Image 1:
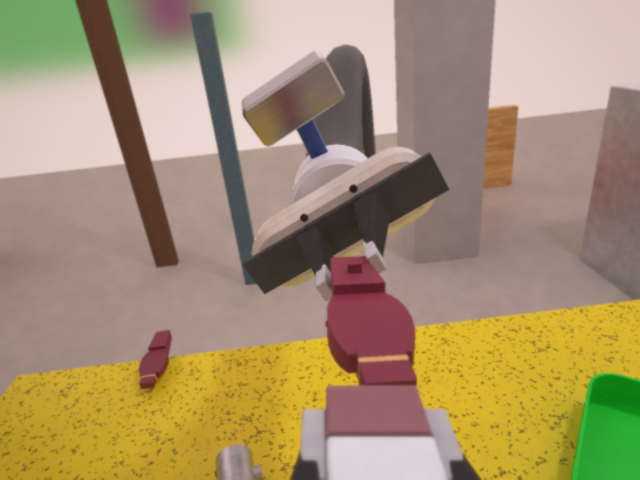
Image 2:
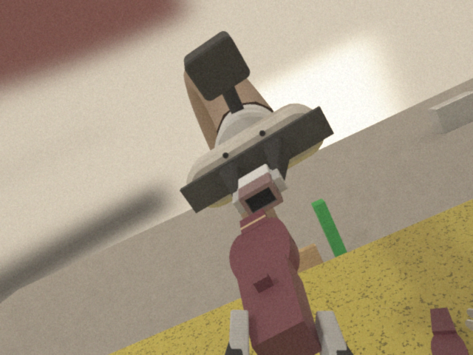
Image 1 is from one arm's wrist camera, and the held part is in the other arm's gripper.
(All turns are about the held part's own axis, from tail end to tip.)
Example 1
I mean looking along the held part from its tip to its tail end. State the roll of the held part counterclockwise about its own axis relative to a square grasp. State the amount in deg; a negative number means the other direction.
-30

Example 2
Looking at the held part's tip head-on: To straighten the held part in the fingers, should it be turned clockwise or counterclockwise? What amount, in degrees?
Counterclockwise, 30 deg

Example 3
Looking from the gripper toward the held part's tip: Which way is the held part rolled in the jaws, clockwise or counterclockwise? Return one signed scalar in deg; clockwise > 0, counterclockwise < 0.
-30
